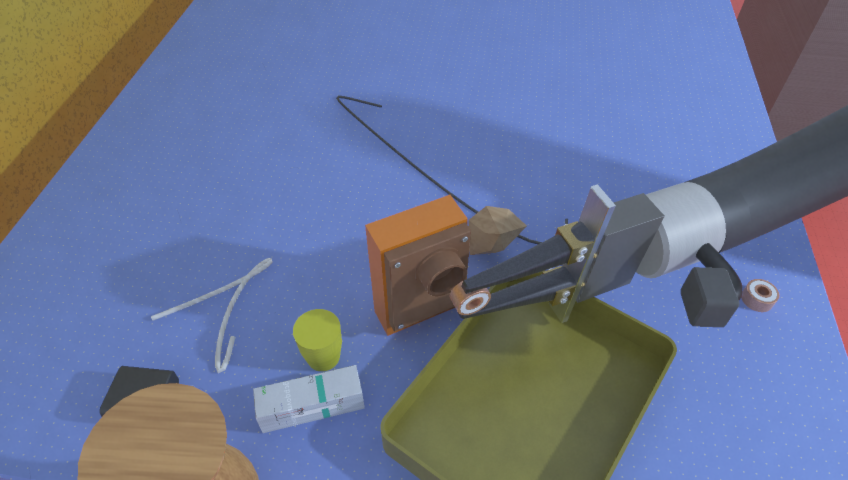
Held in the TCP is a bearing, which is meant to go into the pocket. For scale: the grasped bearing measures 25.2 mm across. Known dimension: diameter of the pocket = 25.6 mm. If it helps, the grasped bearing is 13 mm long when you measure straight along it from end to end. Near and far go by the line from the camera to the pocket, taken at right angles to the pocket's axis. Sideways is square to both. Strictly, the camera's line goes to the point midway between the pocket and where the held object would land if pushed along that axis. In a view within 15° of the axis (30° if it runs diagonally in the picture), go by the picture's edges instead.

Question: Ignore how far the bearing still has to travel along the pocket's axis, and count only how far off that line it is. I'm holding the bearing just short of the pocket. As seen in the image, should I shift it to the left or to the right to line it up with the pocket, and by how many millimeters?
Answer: To the left, 7.6 mm
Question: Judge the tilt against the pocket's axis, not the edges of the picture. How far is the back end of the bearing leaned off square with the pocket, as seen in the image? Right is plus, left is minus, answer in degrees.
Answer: -3°
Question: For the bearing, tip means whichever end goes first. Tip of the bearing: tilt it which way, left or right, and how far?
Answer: 3° to the left
